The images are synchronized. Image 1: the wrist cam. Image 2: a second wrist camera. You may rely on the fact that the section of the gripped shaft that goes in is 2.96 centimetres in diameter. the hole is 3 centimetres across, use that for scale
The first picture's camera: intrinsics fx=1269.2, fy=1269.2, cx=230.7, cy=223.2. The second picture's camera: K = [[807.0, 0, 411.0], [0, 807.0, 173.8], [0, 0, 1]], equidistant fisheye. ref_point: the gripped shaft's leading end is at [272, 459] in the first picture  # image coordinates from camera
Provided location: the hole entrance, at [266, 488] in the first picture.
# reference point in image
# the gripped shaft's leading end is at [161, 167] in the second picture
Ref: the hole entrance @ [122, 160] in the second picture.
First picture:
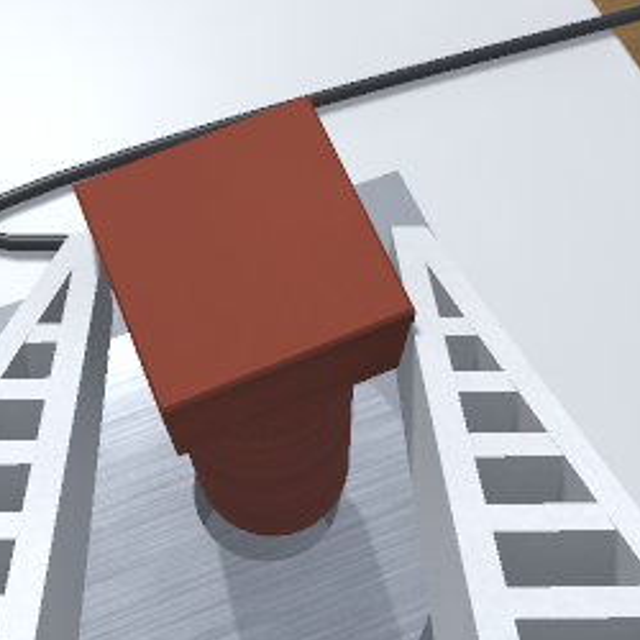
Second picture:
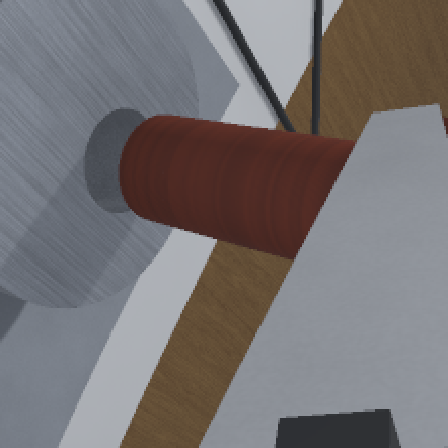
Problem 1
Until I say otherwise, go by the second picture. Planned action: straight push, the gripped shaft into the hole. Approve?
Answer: No. Swing the gripped shaft's tail end 2° up in the image and 7° farther from the camera, pivoting on its tip. Shift the gripped shaft 1.4 mm closer to the camera. Then slide it straight in.
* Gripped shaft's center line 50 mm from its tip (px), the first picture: [259, 380]
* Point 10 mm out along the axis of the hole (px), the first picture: [267, 470]
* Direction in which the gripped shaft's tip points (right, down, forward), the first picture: [0.07, 0.42, 0.91]
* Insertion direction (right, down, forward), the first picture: [0.02, 0.52, 0.85]
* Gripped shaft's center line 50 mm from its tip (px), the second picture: [297, 196]
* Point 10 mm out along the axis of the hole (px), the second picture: [147, 164]
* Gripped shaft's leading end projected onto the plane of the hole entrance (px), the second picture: [125, 162]
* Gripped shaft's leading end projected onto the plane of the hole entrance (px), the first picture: [272, 484]
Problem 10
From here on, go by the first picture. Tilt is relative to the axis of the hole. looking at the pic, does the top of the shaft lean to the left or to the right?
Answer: left
